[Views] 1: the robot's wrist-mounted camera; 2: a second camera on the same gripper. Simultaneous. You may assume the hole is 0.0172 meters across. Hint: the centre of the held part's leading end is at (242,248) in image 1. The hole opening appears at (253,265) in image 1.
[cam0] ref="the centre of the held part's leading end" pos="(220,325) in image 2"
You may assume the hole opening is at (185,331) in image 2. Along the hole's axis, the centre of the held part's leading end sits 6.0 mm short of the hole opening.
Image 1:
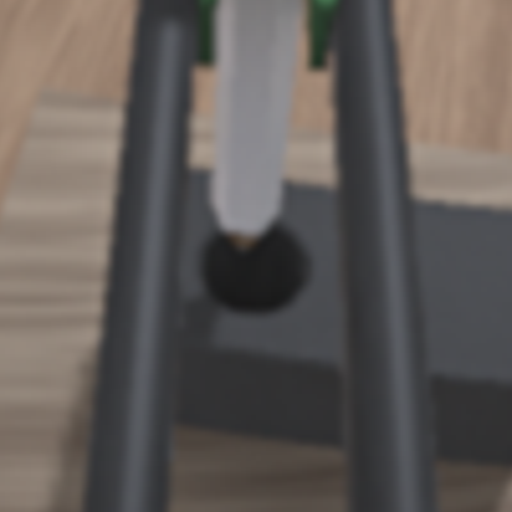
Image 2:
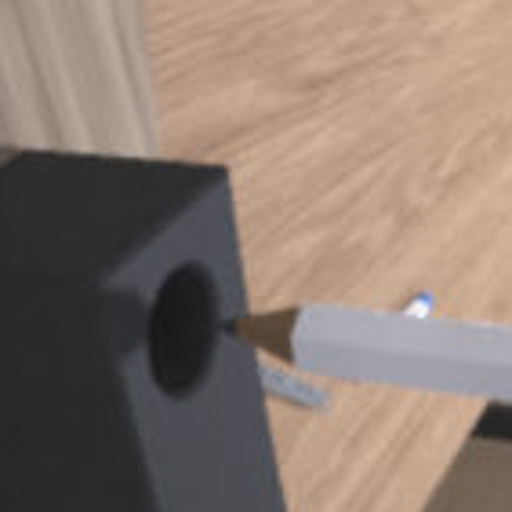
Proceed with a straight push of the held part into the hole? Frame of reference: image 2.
Yes. It's lined up and straight, so slide it straight in.
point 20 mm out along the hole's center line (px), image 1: (260,203)
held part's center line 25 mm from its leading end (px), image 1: (248,164)
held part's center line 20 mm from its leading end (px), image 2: (357,343)
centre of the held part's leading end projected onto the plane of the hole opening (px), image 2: (181,319)
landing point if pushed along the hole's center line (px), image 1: (240,266)
